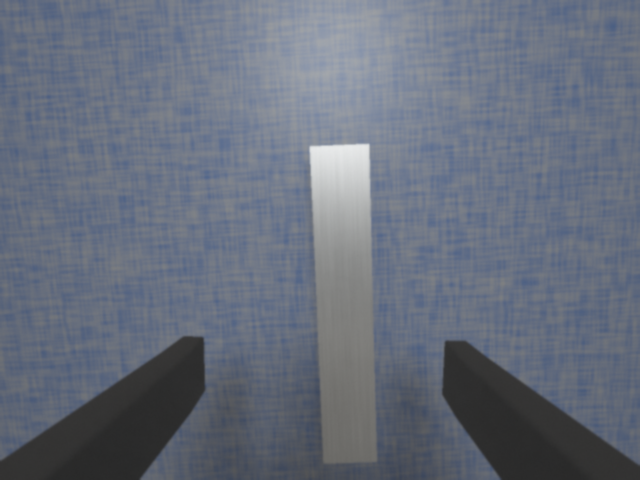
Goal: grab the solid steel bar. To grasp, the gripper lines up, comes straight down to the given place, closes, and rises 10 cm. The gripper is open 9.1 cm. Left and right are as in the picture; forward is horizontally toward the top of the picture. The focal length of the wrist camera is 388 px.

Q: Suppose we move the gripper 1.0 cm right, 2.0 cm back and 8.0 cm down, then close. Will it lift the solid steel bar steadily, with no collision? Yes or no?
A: Yes
